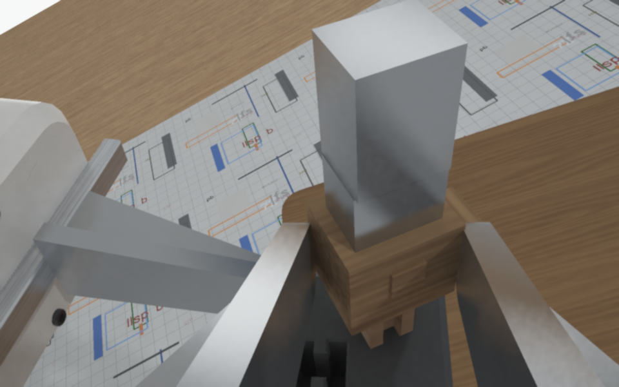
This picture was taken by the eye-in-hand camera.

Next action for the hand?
Twist the held insert 28° clockwise, as seen from its rear end. Move the held insert 11.9 mm left and 7.3 mm towards the camera. Then slide it straight in.
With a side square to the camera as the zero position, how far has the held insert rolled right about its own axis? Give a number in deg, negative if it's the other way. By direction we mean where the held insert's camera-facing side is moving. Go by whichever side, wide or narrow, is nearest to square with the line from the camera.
+29
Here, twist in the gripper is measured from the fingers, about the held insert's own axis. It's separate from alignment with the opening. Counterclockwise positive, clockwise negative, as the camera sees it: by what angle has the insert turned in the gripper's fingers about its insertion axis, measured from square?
28°
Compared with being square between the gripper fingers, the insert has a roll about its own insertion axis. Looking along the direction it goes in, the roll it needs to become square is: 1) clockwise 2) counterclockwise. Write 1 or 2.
1
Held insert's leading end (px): (380, 322)
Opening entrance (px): (319, 363)
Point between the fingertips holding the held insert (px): (384, 250)
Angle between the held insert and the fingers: 59°
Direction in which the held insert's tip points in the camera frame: [0.07, 0.68, 0.73]
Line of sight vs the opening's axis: 28°
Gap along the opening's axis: 1.5 mm
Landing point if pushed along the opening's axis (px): (380, 326)
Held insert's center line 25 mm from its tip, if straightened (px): (381, 238)
